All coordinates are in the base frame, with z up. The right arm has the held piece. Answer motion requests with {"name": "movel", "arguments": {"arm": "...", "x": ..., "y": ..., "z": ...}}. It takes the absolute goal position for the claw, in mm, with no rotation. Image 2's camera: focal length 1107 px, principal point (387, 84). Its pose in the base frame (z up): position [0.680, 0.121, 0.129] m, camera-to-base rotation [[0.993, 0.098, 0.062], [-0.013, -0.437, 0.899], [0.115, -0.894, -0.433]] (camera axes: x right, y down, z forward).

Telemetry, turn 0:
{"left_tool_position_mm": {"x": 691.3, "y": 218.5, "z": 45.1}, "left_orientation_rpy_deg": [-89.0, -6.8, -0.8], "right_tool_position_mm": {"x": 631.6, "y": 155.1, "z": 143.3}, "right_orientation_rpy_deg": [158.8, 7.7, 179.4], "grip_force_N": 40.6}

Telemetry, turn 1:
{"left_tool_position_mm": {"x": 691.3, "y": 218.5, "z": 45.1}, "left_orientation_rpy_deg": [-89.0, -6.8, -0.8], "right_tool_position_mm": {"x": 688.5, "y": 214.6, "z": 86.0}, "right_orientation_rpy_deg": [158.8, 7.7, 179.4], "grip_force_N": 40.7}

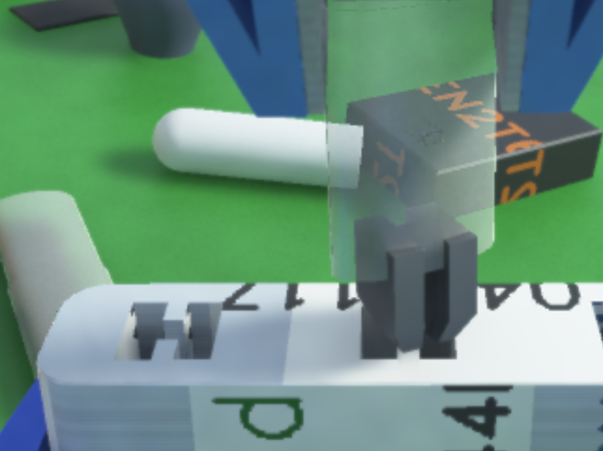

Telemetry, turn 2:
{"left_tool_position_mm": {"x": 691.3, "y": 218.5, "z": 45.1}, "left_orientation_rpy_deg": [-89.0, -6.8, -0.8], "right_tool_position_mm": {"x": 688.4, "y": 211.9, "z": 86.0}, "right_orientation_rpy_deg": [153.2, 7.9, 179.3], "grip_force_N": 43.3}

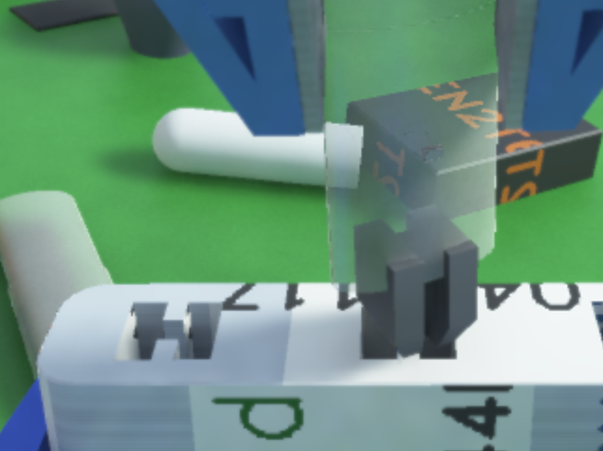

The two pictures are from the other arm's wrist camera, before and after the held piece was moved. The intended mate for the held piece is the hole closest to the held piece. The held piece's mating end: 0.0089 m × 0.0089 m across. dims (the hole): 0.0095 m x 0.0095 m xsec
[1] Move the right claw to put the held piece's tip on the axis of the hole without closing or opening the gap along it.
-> {"name": "movel", "arguments": {"arm": "right", "x": 687.6, "y": 213.0, "z": 85.9}}
